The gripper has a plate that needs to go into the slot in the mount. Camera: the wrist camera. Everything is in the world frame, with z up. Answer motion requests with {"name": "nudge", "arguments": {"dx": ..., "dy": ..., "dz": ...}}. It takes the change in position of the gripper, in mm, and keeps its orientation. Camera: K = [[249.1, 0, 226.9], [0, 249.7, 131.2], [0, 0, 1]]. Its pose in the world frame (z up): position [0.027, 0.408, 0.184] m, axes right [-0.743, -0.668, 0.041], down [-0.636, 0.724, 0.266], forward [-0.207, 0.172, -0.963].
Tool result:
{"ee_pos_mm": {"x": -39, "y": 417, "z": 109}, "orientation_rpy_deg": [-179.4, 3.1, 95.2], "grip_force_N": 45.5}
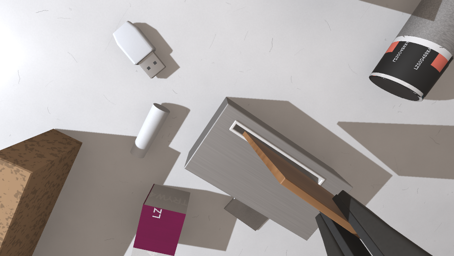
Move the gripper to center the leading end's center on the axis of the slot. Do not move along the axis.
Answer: {"name": "nudge", "arguments": {"dx": 2, "dy": 1, "dz": 0}}
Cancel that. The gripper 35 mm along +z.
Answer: {"name": "nudge", "arguments": {"dx": 0, "dy": 0, "dz": 35}}
